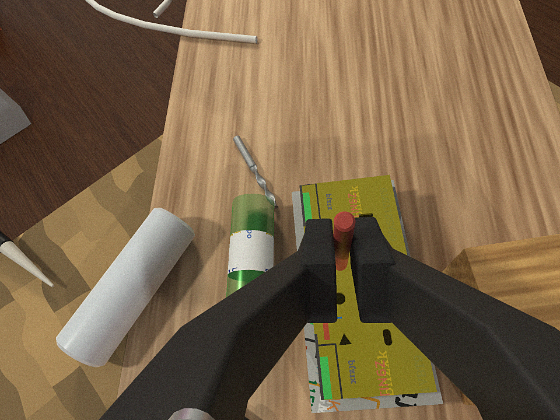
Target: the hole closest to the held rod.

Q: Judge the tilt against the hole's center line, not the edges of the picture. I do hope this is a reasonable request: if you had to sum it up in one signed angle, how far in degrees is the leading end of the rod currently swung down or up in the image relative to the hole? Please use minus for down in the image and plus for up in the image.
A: +5.0°

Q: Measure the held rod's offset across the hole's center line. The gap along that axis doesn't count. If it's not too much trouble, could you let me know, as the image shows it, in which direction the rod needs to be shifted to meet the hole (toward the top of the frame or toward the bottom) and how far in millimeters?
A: Toward the bottom of the frame, 4 mm

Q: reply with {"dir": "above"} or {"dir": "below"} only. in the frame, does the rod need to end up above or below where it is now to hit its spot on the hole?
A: {"dir": "below"}

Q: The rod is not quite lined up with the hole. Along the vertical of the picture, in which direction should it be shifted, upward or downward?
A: Downward
